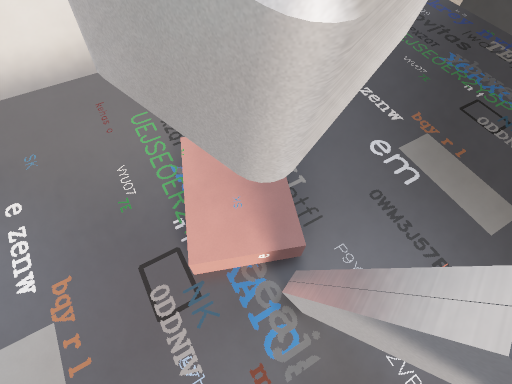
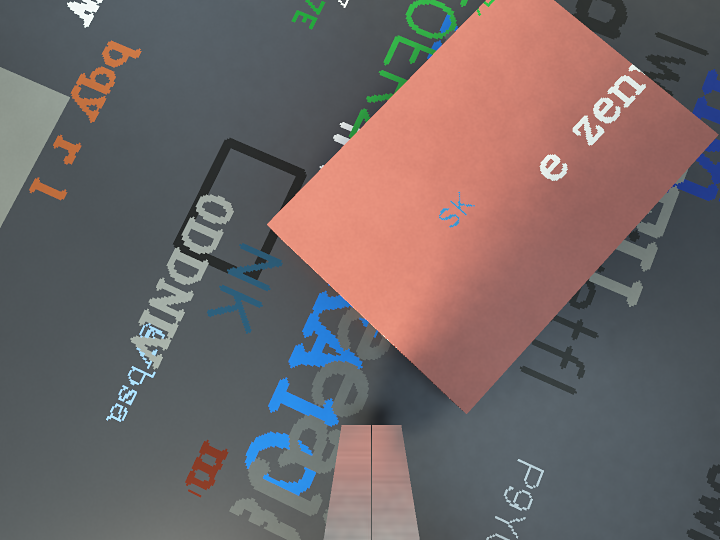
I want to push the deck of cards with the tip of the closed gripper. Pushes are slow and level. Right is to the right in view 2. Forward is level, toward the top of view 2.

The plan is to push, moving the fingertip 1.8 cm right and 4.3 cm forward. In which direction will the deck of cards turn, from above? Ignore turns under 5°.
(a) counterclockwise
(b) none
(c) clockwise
b

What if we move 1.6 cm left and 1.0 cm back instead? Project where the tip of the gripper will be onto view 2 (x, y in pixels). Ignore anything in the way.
(302, 494)
